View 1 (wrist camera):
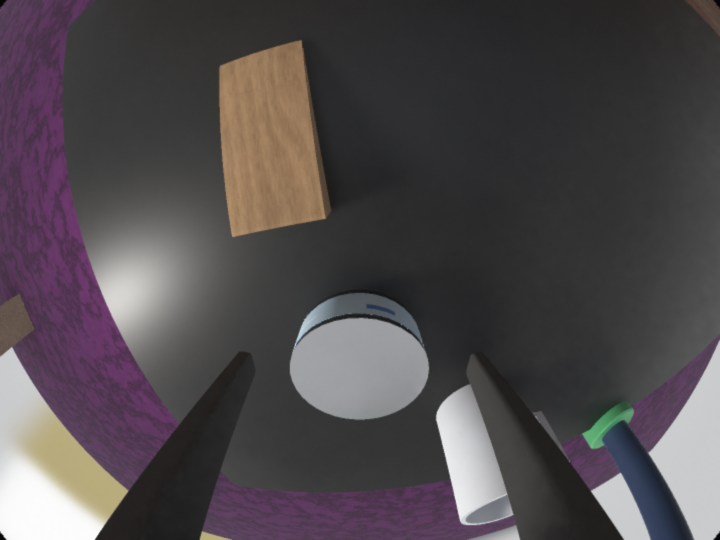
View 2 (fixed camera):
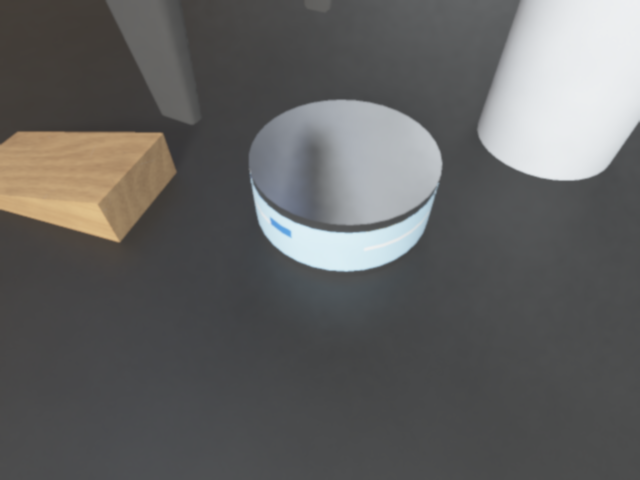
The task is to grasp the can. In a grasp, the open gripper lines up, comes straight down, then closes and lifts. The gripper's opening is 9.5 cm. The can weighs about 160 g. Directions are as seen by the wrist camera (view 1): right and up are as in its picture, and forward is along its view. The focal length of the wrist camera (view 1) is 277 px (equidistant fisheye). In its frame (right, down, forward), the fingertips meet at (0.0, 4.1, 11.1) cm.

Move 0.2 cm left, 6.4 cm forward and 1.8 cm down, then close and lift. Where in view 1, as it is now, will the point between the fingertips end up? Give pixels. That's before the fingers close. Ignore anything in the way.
(357, 359)

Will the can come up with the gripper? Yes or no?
Yes

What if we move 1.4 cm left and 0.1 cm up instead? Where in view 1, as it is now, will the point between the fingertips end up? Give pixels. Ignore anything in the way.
(328, 365)

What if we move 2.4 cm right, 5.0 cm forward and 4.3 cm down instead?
(397, 401)

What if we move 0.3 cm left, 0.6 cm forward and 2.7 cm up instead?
(354, 303)

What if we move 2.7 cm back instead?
(360, 395)

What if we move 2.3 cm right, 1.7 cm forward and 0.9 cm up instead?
(409, 337)

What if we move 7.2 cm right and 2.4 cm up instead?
(519, 308)

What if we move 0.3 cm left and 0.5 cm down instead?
(354, 378)
